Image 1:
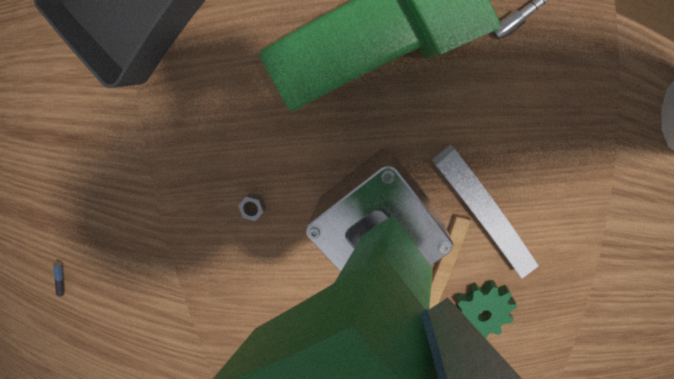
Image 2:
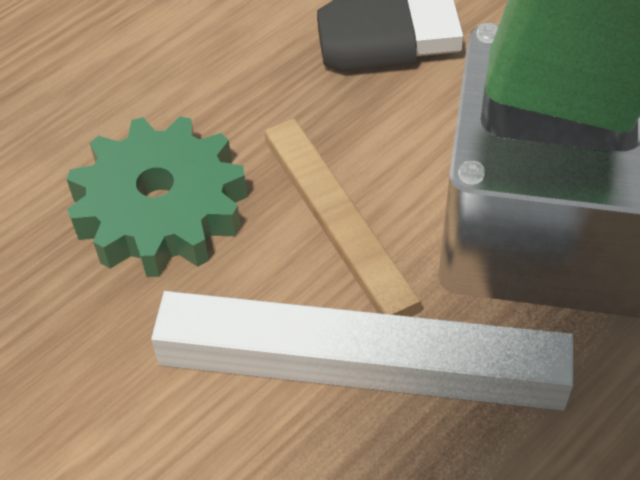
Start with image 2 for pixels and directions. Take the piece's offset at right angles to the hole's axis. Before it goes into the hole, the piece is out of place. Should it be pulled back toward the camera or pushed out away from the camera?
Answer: Pushed out
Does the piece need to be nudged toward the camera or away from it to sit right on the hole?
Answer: Away from it
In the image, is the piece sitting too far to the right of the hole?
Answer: No
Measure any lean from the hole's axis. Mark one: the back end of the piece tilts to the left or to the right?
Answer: right
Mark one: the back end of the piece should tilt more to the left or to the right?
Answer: left
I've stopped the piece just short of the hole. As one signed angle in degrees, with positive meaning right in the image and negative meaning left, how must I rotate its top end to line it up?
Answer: -9°
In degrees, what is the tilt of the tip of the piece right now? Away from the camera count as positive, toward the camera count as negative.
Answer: -7°
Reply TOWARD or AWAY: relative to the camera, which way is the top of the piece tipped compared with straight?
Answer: AWAY
